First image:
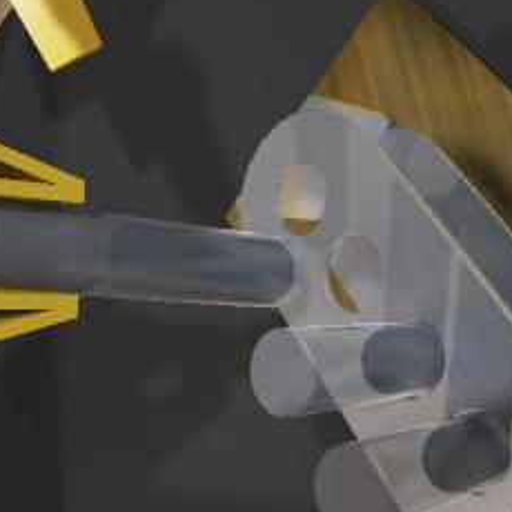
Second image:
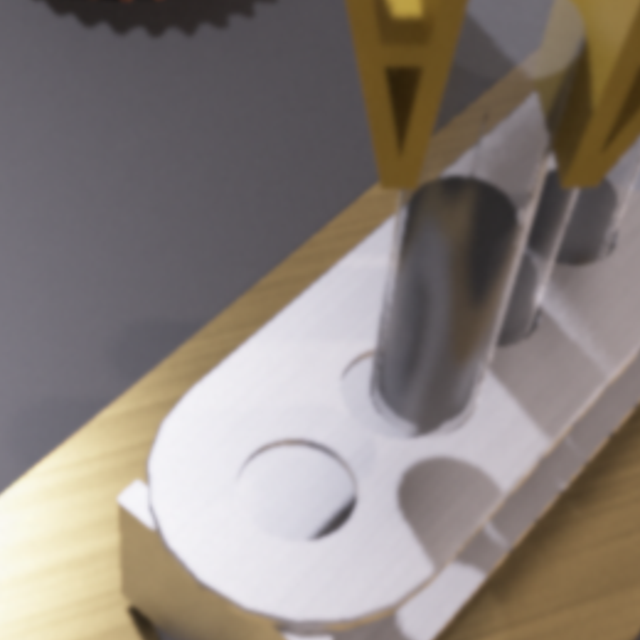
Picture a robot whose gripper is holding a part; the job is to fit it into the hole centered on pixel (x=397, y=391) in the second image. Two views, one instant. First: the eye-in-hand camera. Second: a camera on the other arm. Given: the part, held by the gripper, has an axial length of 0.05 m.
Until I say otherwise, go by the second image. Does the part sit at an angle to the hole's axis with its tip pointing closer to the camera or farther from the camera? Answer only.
Farther
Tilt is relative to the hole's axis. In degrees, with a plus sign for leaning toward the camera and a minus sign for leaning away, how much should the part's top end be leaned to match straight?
-5°
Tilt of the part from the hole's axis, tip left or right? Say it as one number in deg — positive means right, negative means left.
+1
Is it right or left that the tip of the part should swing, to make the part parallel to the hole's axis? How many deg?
Left, 1 deg
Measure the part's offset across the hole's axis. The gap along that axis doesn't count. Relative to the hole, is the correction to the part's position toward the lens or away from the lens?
Away from the lens
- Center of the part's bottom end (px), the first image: (280, 272)
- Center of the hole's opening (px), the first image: (351, 273)
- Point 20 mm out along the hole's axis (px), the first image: (261, 271)
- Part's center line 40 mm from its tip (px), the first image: (44, 248)
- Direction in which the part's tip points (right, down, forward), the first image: [0.82, 0.13, 0.55]
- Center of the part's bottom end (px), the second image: (422, 394)
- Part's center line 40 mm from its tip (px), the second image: (484, 120)
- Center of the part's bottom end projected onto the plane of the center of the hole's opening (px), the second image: (409, 444)
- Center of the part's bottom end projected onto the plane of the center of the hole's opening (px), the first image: (318, 273)
